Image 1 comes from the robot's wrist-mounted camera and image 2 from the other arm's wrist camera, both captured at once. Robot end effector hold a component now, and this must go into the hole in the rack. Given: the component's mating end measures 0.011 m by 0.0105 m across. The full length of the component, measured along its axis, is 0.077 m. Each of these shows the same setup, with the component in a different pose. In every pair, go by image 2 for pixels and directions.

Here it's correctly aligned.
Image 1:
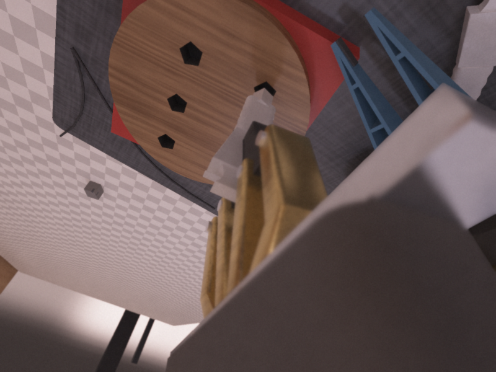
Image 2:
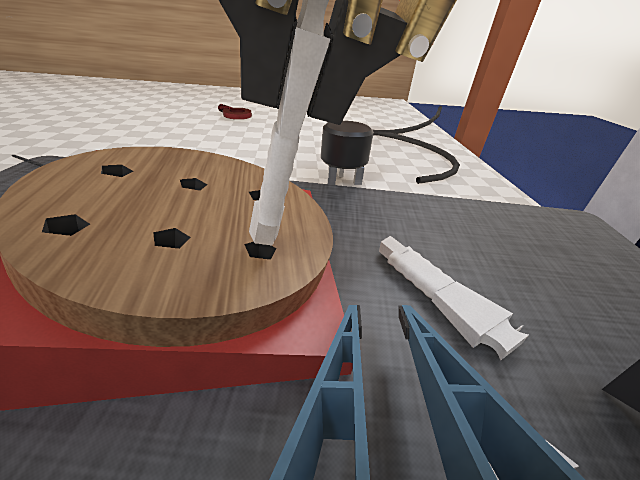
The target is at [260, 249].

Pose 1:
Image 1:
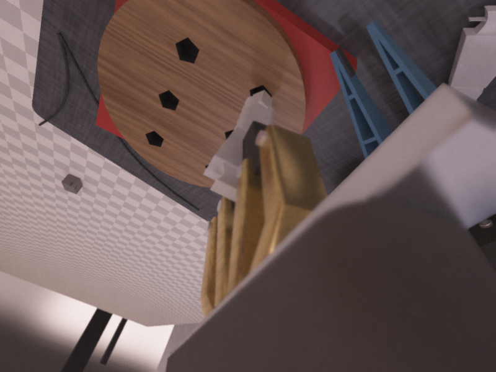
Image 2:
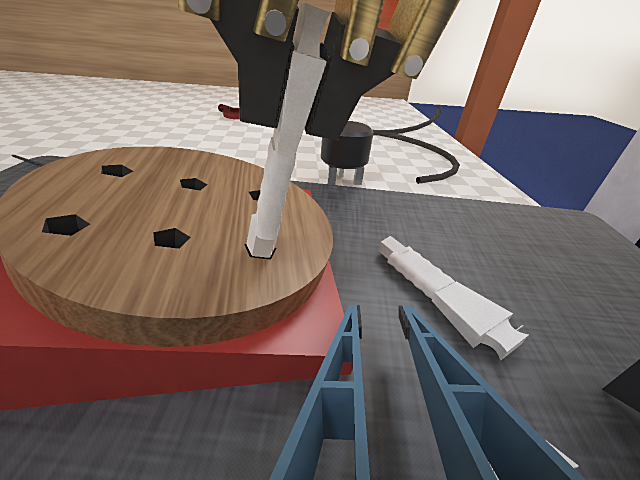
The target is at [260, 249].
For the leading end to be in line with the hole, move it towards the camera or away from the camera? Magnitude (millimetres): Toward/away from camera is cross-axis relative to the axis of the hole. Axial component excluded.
Away, 1.8 mm
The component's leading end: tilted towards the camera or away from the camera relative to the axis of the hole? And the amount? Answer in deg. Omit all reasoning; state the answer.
0 degrees
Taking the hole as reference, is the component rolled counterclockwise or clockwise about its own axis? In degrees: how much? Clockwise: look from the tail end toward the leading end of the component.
Counterclockwise, 2 degrees
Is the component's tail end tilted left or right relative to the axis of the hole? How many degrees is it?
0 degrees
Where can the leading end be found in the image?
[260, 249]

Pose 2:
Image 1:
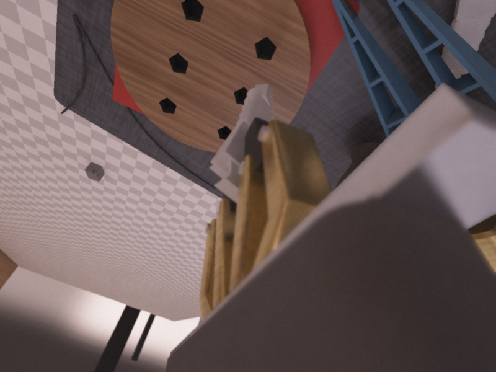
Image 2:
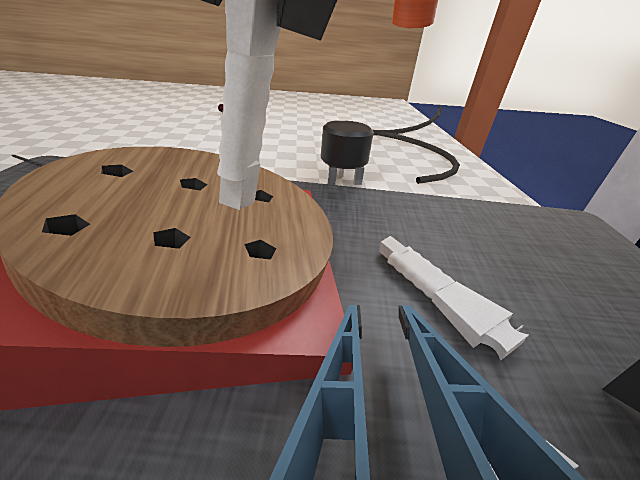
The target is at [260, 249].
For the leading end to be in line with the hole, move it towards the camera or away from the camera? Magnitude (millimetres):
Away, 9.0 mm
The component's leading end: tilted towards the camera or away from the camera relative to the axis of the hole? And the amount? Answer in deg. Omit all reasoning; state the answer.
Away, 1 degree
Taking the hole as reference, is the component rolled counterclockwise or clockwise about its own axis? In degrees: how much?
Clockwise, 21 degrees
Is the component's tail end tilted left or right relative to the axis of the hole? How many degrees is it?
Left, 1 degree
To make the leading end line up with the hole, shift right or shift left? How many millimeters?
Right, 11.3 mm
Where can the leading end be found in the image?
[235, 200]
